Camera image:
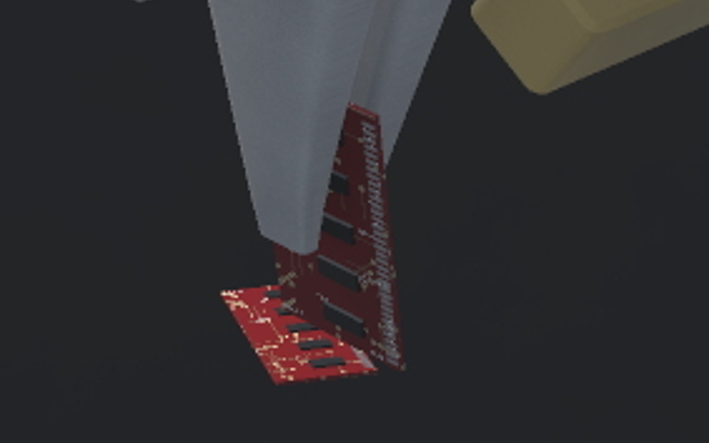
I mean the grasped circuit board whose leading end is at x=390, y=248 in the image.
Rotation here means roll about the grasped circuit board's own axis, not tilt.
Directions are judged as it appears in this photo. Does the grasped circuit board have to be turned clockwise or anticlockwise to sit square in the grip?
Clockwise
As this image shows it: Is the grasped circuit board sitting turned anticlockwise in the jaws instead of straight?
Yes
